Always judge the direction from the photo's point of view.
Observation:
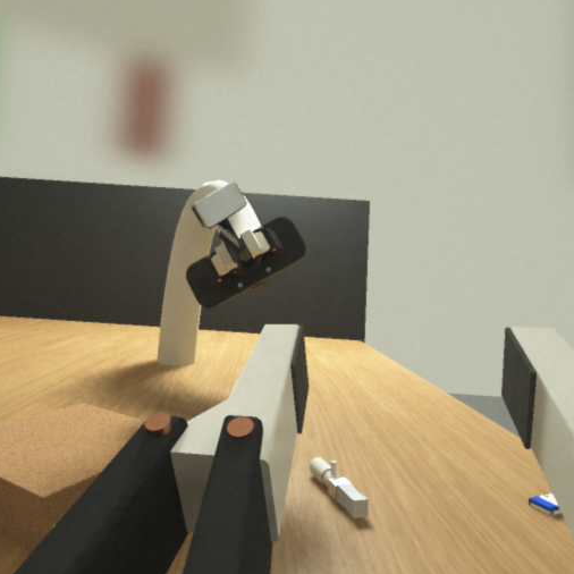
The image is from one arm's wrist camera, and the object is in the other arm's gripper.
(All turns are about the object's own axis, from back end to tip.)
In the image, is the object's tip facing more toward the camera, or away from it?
Toward
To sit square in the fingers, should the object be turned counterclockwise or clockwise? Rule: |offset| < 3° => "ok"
Clockwise
